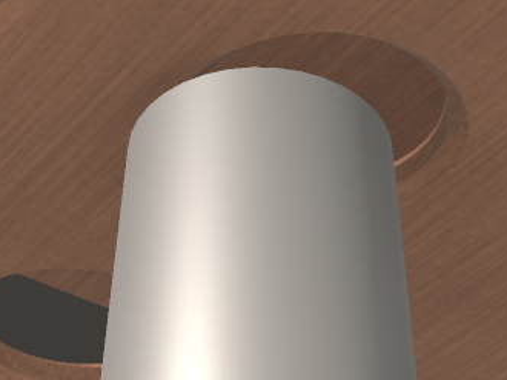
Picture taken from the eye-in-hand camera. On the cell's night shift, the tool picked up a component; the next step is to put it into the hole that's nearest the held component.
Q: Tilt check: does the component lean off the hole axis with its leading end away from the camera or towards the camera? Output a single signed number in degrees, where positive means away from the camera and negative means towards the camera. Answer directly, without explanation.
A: 1.0
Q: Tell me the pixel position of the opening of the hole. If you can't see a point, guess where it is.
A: [317, 136]
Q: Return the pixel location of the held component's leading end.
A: [260, 158]
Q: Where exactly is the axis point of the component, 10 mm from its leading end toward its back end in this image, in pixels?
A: [259, 270]
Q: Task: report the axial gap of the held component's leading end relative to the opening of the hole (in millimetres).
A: 2.4
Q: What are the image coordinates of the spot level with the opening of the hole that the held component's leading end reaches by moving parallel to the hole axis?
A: [260, 133]
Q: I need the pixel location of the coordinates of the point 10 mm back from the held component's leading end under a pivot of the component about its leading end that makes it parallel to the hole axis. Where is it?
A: [260, 272]
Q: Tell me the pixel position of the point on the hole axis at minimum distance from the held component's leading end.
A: [319, 160]
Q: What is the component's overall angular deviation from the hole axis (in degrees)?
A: 1.1
